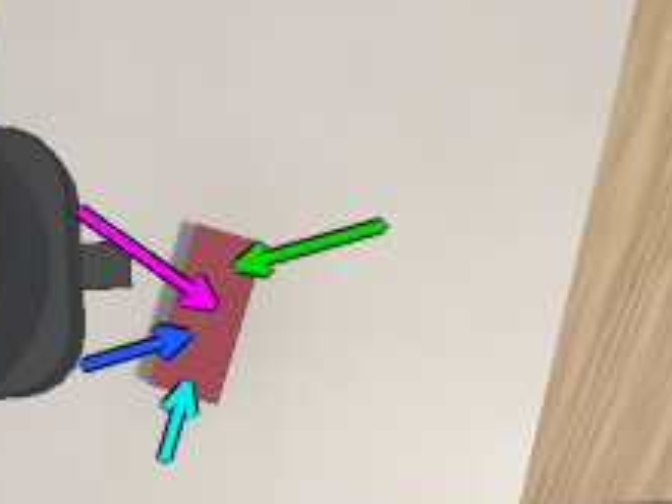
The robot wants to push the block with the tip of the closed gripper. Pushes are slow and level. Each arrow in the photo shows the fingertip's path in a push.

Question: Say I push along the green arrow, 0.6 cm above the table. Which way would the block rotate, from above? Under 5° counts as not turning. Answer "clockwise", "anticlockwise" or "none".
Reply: anticlockwise
